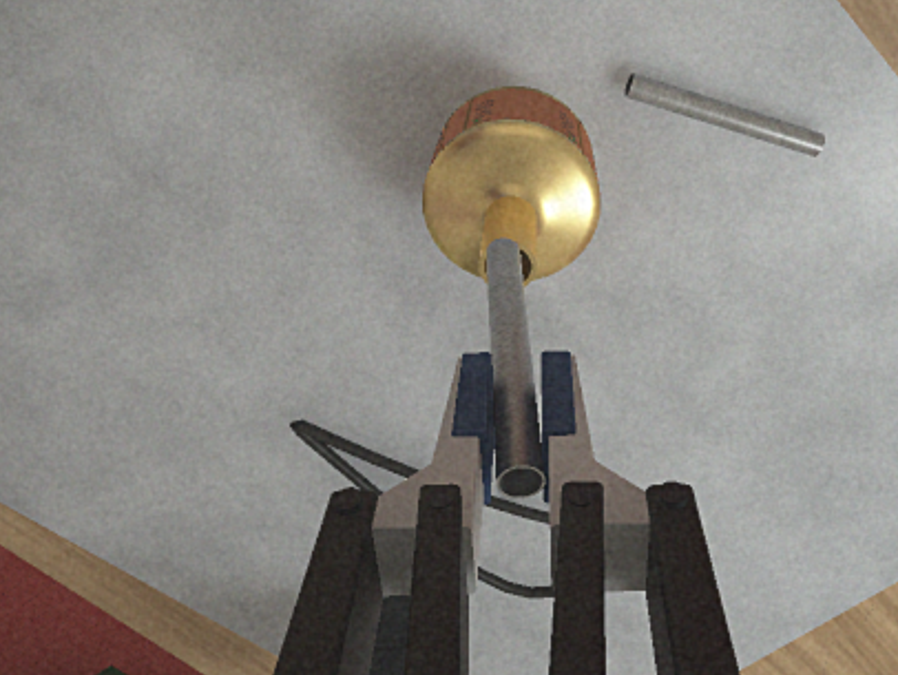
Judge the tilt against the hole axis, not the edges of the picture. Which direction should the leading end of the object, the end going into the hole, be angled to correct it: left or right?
right
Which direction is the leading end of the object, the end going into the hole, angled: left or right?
left
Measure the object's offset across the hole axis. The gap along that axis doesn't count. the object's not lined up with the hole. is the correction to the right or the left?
to the right
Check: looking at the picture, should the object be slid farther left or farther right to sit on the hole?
Farther right
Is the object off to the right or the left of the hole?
It's off to the left.
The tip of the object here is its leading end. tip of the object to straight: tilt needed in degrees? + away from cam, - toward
+5°
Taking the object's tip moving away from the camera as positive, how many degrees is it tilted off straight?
-5°
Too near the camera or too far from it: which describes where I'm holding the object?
Too near the camera.
